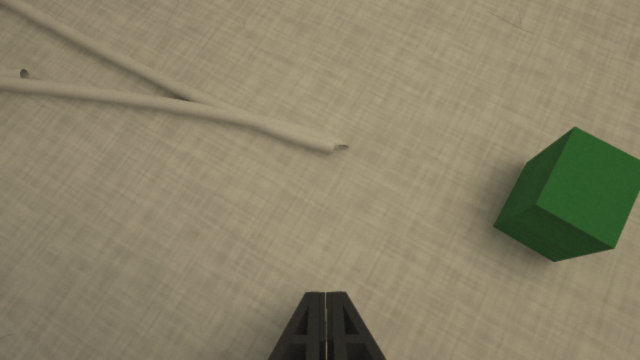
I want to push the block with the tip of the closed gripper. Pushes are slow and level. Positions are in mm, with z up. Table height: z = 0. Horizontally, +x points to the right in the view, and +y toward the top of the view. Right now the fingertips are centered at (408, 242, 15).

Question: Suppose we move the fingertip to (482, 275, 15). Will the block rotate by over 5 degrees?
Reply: Yes
